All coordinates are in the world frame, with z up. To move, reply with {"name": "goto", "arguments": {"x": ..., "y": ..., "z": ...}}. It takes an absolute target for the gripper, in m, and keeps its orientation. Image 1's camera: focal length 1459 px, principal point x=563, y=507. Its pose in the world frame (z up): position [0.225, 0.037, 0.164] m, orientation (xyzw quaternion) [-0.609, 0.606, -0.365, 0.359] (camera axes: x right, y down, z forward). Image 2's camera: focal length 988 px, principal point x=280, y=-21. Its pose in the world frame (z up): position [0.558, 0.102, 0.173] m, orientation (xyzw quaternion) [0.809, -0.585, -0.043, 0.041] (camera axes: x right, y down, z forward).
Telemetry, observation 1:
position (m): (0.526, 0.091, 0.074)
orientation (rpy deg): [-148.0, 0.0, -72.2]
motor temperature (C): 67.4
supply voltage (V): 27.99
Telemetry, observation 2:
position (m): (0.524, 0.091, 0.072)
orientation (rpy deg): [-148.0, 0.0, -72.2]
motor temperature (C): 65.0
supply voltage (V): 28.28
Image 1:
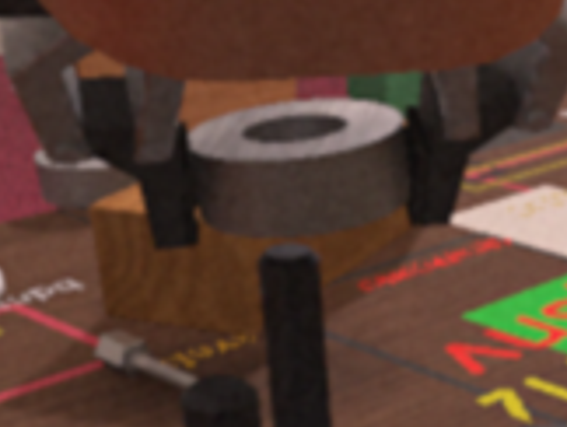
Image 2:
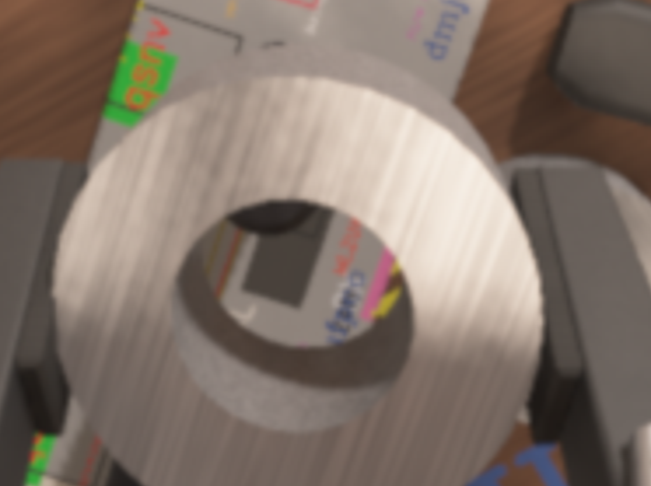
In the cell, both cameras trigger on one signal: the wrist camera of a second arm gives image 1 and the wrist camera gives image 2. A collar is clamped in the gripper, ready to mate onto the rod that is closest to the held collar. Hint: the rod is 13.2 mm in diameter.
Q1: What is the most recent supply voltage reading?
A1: 28.28 V
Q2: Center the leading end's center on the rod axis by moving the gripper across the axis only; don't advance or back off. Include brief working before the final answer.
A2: Now at (0.524, 0.091, 0.072)
Move by (0.001, 0.005, 0.000)
x: 0.524 + 0.001 = 0.525
y: 0.091 + 0.005 = 0.096
z: 0.072 + 0.000 = 0.072
Answer: {"name": "goto", "arguments": {"x": 0.525, "y": 0.096, "z": 0.072}}
